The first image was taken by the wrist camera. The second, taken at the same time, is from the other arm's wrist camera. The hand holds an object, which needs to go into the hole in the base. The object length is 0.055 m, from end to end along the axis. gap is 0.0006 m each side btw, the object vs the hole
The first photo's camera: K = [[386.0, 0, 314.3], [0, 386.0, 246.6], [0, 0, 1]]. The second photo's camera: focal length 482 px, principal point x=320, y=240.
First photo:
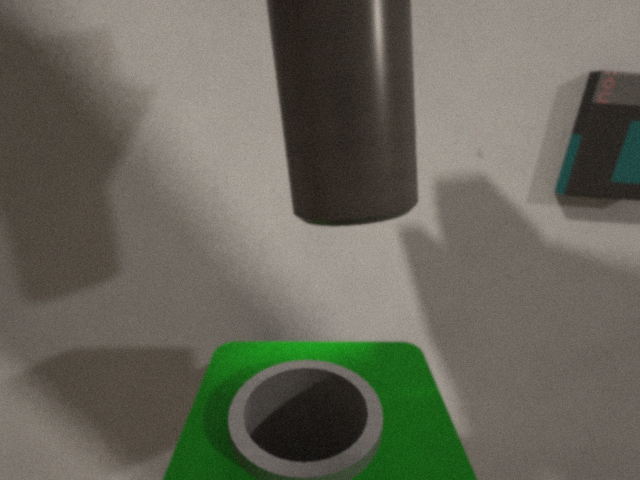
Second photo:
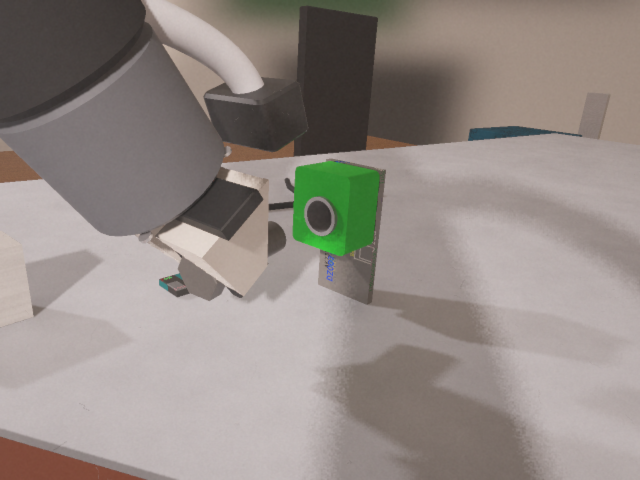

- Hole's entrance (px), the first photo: x=305, y=408
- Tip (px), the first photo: x=355, y=212
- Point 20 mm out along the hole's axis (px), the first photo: x=304, y=284
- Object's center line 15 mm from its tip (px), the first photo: x=345, y=95
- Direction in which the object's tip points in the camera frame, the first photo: [0.11, 0.96, 0.28]
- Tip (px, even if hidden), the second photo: x=274, y=235
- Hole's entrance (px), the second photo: x=319, y=216
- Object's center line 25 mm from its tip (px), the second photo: x=242, y=252
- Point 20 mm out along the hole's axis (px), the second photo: x=294, y=223
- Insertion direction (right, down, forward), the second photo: [0.64, -0.22, 0.73]
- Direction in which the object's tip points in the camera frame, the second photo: [0.56, -0.33, 0.76]
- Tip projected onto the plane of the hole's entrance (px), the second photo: x=309, y=225
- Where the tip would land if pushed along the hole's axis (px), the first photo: x=348, y=376
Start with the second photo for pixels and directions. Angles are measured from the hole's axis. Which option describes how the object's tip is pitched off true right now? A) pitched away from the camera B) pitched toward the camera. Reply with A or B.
A
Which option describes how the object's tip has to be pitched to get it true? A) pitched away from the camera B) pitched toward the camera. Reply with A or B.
B
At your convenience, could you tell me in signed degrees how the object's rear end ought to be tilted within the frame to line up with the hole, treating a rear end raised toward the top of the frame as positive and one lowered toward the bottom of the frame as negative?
+7°
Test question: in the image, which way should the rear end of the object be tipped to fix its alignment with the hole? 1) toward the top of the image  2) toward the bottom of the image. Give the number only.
1
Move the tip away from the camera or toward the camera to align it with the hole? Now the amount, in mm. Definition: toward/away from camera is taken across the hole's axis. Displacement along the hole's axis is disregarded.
Toward, 9 mm
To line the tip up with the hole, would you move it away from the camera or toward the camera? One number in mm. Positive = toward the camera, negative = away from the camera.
+9
